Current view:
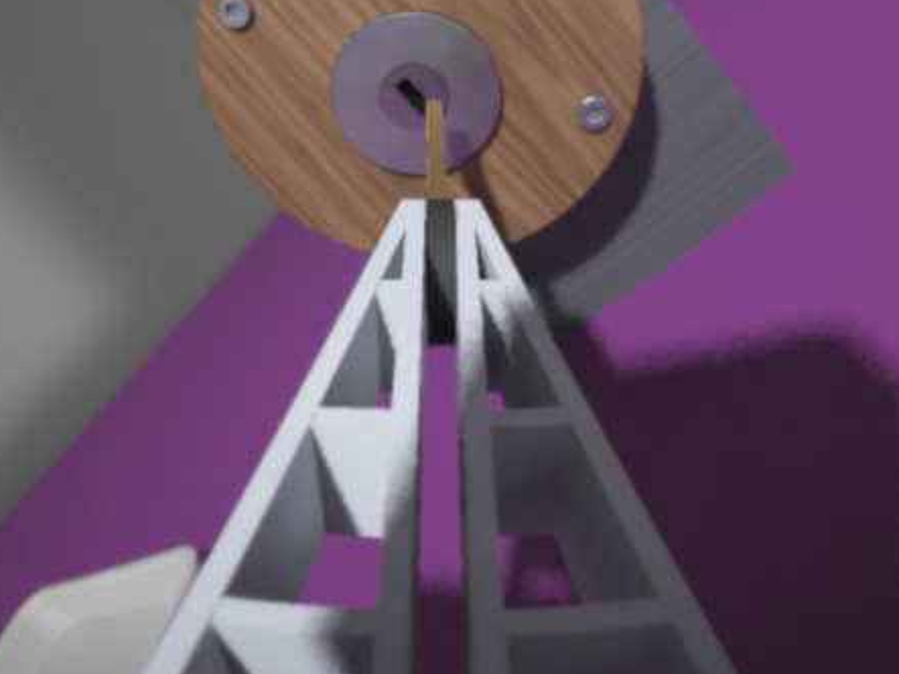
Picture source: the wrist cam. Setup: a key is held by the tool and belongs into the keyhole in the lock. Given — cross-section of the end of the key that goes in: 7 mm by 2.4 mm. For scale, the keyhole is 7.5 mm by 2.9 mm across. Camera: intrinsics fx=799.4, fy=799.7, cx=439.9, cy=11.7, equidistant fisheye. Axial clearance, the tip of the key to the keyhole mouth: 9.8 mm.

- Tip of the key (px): (433, 109)
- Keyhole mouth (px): (414, 96)
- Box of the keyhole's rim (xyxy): [394, 76, 434, 116]
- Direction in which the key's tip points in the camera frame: [-0.03, -0.43, 0.90]
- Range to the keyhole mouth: 14.2 cm
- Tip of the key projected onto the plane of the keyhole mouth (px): (438, 90)
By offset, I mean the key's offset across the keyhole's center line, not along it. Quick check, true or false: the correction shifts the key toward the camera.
False
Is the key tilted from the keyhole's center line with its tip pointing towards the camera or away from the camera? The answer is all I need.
Towards
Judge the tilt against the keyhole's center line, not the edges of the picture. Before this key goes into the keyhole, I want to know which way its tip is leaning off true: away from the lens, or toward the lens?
Toward the lens
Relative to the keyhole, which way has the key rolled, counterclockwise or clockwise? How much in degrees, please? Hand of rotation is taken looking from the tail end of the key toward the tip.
Clockwise, 41.8°
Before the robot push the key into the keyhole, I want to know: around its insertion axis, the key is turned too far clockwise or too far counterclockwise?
Too far clockwise
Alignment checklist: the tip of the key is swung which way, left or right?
left
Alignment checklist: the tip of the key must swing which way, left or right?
right
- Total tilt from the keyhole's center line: 13.8°
